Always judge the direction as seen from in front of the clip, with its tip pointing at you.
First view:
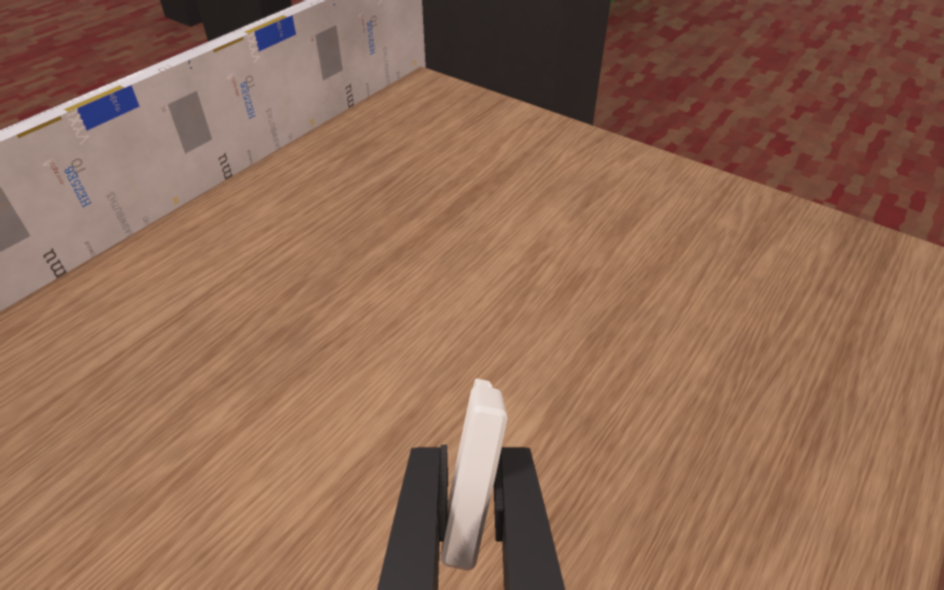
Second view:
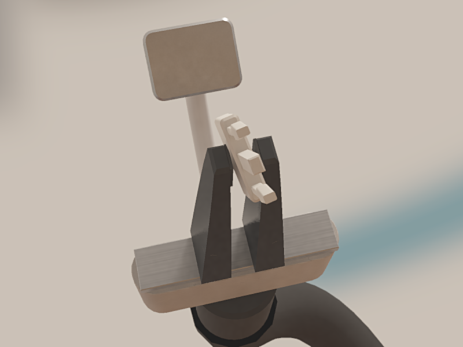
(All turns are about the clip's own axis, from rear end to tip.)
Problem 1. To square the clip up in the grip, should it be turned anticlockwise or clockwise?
clockwise
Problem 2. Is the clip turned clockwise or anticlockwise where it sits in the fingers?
anticlockwise
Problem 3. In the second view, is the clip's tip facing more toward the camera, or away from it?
toward
